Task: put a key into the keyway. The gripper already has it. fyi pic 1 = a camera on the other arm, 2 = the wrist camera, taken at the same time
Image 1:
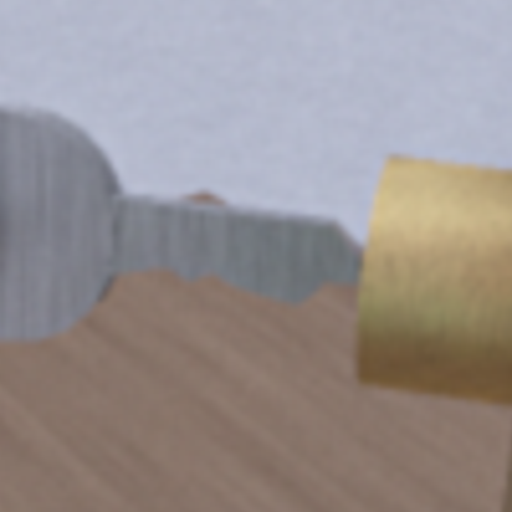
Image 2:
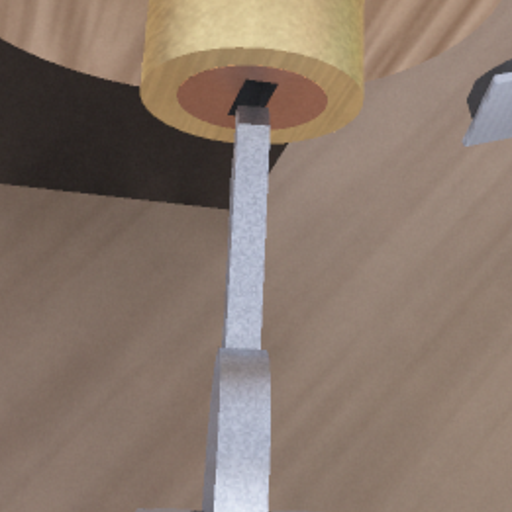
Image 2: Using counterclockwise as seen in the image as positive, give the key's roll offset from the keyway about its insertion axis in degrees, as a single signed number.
8.2
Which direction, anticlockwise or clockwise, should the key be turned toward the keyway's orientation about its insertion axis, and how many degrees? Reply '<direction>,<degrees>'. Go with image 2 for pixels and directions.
clockwise,8.2
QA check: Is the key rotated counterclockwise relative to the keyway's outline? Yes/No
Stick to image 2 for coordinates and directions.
Yes
